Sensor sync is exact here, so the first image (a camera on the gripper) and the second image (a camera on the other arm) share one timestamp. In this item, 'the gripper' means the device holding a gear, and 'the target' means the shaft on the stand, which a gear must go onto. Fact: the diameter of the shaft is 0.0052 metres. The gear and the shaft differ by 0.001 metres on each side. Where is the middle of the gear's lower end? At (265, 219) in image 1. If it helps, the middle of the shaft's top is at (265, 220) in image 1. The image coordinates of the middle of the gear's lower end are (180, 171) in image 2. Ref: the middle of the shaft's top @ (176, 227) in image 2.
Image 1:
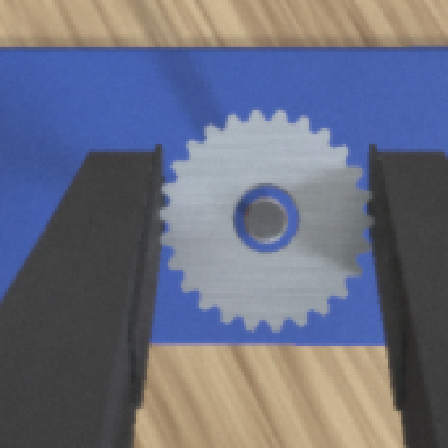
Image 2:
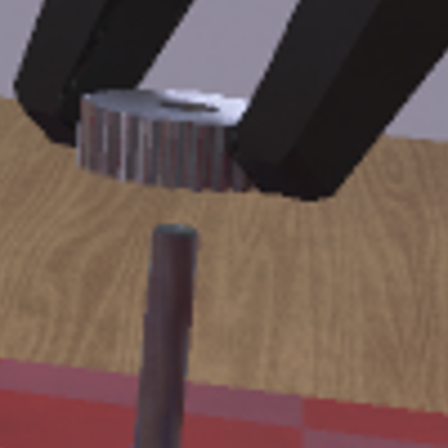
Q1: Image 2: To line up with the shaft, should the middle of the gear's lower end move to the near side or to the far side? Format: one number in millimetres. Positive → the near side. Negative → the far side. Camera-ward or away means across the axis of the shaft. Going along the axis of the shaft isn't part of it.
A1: 0
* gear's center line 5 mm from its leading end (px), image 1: (265, 218)
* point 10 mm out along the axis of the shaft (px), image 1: (265, 218)
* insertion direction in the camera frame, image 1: [0.04, 0.27, 0.96]
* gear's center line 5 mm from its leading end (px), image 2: (184, 127)
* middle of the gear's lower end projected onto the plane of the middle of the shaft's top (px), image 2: (176, 227)
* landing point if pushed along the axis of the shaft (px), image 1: (265, 220)
